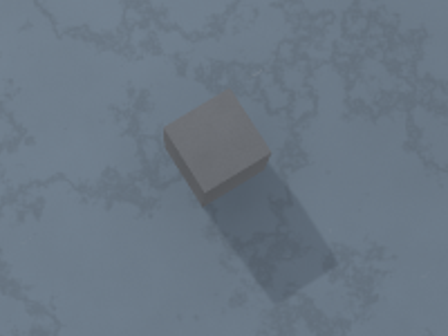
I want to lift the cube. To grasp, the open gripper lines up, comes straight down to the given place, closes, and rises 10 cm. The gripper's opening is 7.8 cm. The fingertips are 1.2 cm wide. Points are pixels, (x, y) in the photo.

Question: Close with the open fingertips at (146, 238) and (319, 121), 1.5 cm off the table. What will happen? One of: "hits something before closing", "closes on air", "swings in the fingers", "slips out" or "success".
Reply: success
